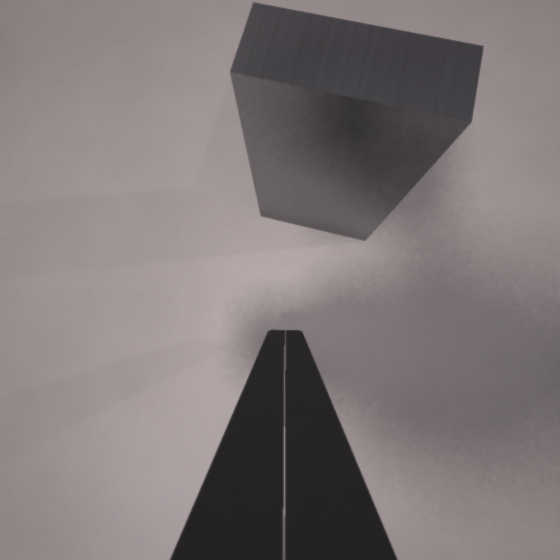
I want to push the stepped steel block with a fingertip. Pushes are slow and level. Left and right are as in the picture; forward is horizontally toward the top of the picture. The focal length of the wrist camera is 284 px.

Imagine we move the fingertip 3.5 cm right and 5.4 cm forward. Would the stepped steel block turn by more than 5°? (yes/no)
yes

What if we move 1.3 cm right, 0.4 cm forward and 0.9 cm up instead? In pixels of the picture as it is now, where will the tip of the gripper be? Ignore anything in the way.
(324, 320)

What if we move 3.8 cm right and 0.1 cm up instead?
(396, 334)

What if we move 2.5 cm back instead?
(285, 409)

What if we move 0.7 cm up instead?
(285, 334)
